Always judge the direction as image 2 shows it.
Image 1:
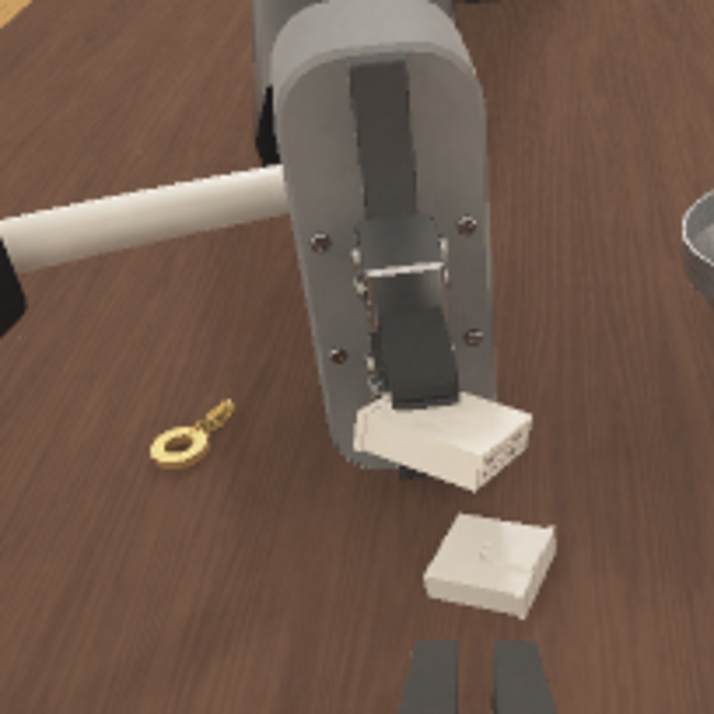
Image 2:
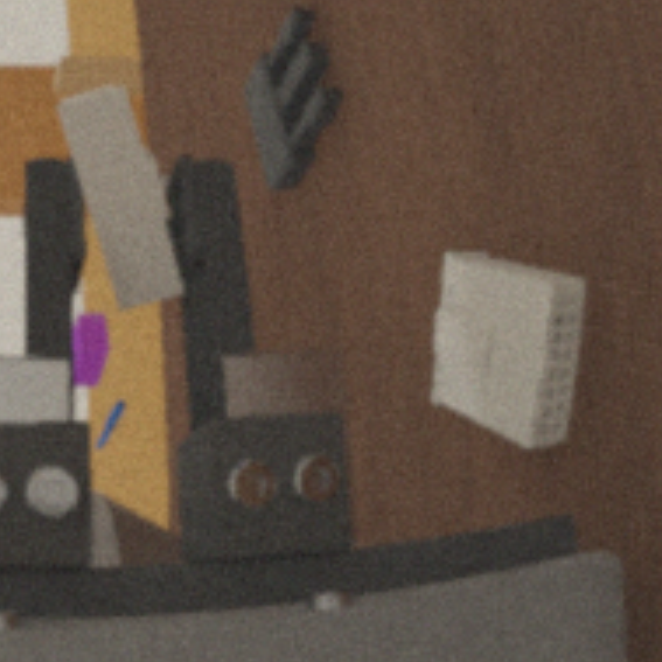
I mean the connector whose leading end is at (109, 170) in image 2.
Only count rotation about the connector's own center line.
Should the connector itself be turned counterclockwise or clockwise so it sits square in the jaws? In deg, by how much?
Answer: 18 degrees clockwise

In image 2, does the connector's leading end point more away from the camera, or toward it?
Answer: away
